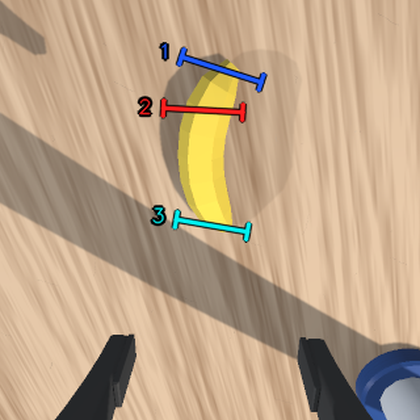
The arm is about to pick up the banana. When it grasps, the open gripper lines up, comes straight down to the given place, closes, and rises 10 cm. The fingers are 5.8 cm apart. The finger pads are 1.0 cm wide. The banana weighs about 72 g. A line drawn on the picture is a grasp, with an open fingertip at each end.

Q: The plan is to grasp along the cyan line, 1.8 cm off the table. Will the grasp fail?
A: Yes
